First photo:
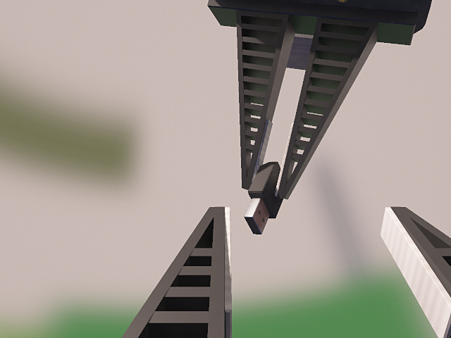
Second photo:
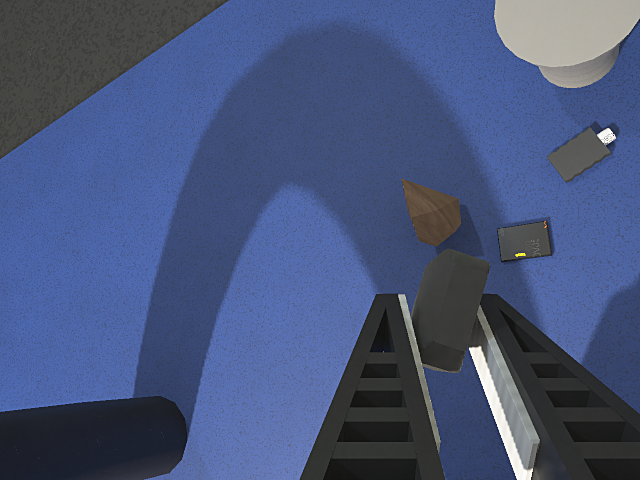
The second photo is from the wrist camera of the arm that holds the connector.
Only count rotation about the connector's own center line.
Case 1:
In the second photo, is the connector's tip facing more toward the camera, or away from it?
Away

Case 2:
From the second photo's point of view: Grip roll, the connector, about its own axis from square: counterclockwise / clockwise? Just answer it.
Clockwise
